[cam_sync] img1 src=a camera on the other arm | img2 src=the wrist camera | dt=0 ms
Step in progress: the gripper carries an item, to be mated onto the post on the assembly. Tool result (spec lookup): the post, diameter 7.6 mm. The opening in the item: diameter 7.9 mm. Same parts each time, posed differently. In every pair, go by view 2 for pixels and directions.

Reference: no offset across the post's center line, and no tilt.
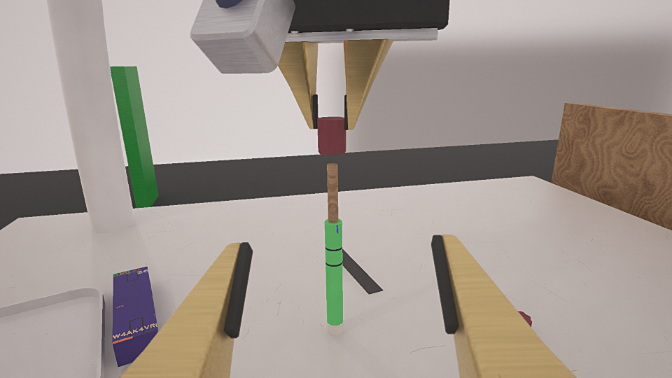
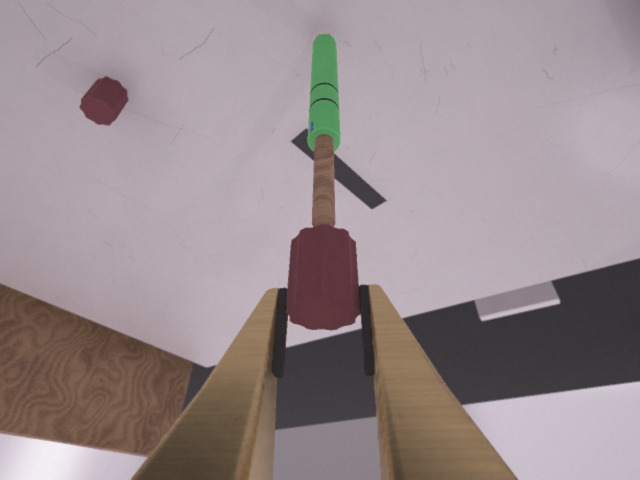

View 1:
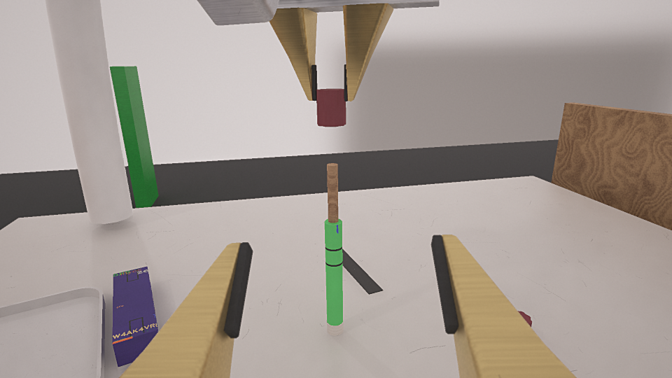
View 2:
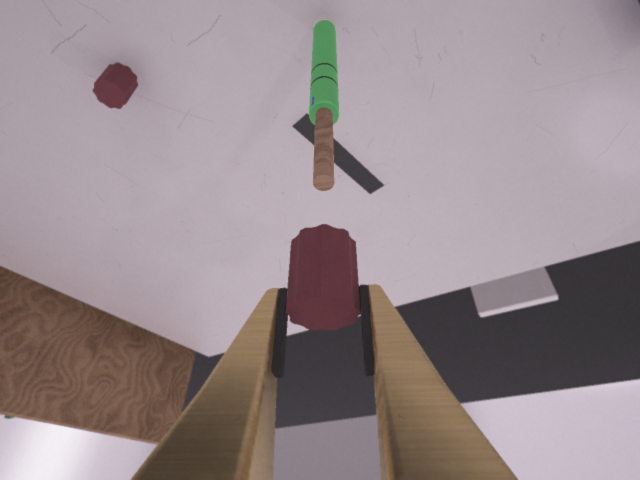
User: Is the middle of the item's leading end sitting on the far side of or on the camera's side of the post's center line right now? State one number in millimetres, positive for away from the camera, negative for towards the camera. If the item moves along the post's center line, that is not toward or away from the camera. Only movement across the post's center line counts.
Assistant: 0
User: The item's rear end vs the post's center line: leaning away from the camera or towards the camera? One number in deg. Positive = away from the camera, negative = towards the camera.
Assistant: 0.0
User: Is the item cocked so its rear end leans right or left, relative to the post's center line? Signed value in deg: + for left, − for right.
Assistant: 0.0
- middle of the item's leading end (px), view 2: x=323, y=245
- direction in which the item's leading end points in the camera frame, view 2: [0.01, -0.78, 0.63]

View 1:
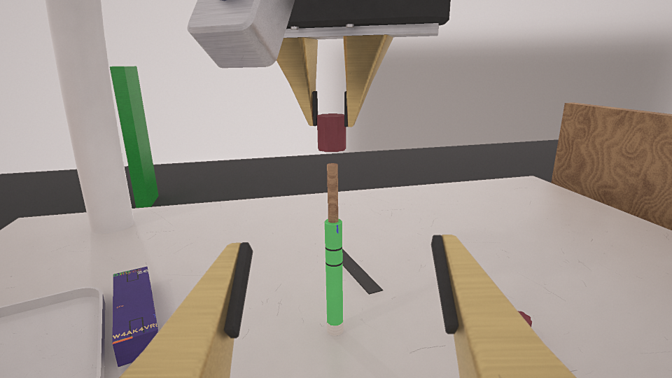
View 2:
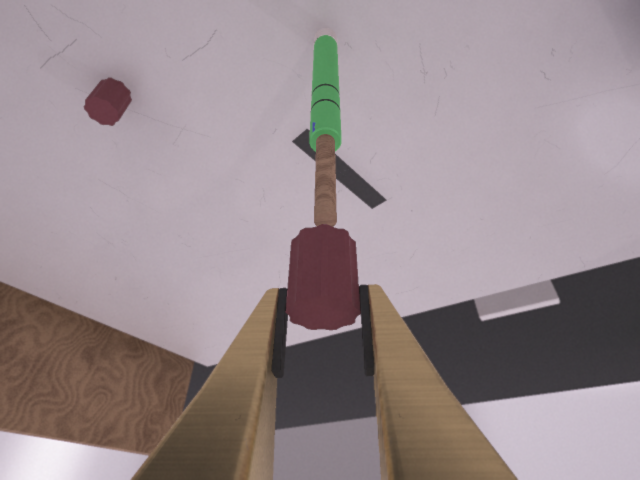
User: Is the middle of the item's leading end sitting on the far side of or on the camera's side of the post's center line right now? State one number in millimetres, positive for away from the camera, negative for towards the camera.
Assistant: -2
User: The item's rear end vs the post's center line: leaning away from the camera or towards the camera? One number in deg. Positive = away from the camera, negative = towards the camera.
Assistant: 0.0
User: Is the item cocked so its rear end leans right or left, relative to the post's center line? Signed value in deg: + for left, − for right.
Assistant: 0.0
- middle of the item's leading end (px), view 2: x=323, y=245
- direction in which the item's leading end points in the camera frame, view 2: [0.01, -0.78, 0.63]

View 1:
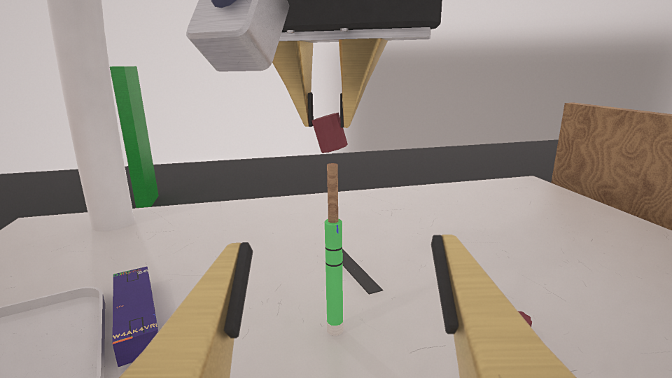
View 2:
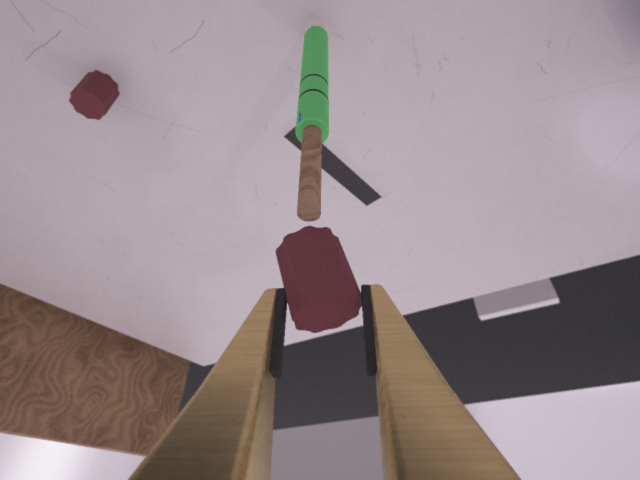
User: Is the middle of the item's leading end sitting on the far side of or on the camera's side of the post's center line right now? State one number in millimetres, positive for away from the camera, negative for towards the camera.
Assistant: 4
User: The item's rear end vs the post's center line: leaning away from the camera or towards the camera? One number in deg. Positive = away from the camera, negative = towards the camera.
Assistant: -3.1
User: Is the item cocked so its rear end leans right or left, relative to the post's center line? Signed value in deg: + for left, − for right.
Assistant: -15.7
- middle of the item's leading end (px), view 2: x=307, y=247
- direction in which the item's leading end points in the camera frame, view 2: [-0.26, -0.73, 0.64]

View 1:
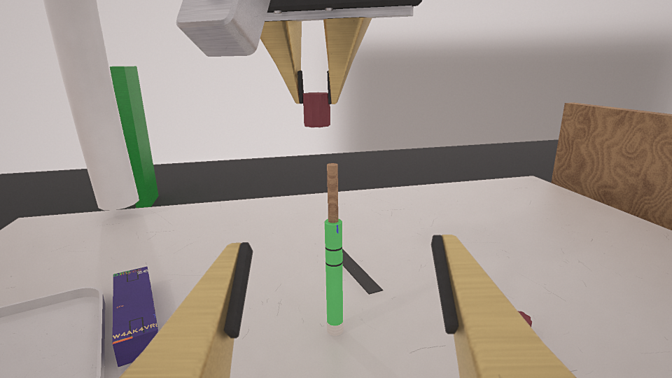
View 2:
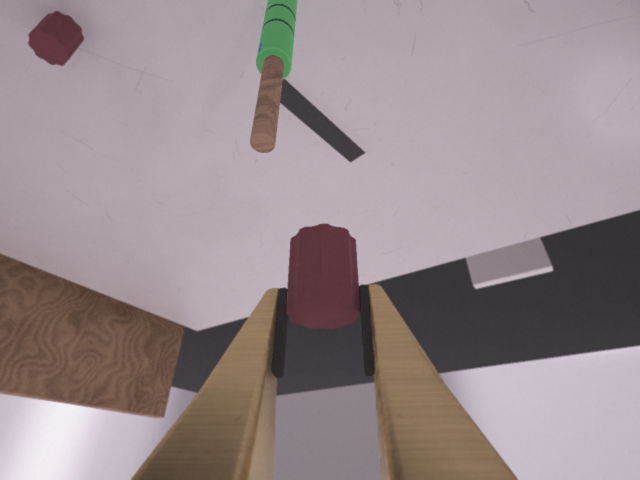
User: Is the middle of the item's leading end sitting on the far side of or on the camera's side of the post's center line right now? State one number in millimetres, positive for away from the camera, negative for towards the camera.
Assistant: 16
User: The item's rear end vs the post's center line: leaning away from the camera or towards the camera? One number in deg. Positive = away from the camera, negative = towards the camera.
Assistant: 0.0
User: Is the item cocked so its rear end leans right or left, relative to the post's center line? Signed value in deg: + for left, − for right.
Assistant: 0.0
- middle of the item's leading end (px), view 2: x=323, y=242
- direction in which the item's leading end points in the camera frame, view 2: [0.00, -0.82, 0.57]
